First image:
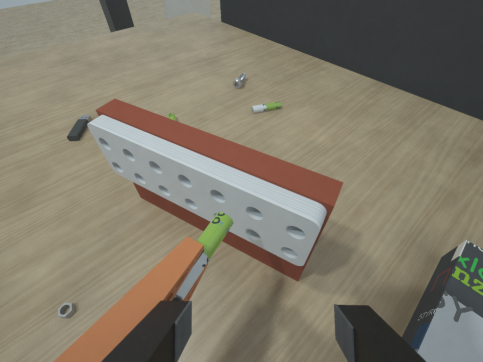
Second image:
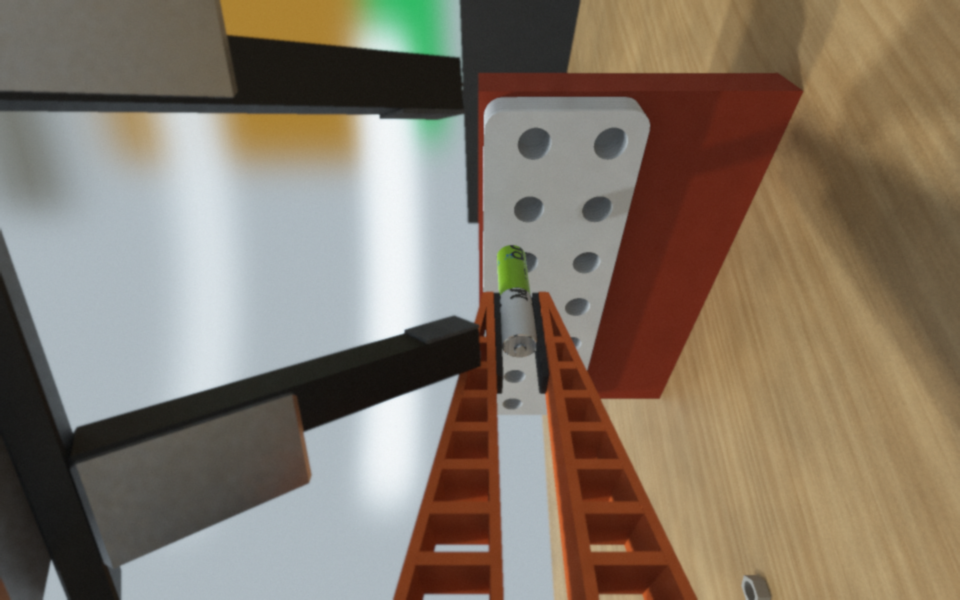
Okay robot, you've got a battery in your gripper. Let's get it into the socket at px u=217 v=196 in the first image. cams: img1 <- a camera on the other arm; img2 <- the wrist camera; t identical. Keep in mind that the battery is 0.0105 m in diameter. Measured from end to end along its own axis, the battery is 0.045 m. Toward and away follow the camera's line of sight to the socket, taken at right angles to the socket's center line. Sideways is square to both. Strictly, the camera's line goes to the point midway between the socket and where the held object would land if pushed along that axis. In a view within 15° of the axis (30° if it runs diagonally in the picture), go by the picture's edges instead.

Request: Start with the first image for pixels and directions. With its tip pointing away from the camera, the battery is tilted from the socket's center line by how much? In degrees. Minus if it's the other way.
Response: 0
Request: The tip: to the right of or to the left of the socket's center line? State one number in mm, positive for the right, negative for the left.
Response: 11
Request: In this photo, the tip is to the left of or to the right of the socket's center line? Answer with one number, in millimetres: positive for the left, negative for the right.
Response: -11
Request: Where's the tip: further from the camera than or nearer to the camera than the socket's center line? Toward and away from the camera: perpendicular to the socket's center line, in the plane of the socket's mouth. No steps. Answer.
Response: nearer
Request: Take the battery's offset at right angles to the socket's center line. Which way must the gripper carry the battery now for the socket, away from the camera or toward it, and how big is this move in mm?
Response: Away from the camera, 12 mm.
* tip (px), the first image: [225, 218]
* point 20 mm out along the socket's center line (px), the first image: [198, 220]
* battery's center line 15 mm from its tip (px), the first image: [210, 240]
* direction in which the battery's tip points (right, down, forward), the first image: [0.49, -0.66, 0.57]
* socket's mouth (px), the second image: [524, 263]
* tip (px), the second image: [510, 255]
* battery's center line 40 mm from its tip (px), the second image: [519, 337]
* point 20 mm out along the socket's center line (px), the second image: [528, 296]
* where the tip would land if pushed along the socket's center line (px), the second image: [509, 232]
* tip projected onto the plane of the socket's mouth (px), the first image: [238, 199]
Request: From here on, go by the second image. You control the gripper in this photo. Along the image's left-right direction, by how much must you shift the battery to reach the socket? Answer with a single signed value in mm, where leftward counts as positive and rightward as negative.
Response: -5 mm
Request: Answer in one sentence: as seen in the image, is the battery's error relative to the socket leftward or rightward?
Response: Its error is leftward.
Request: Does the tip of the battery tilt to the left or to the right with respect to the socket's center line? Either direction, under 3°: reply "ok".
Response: ok
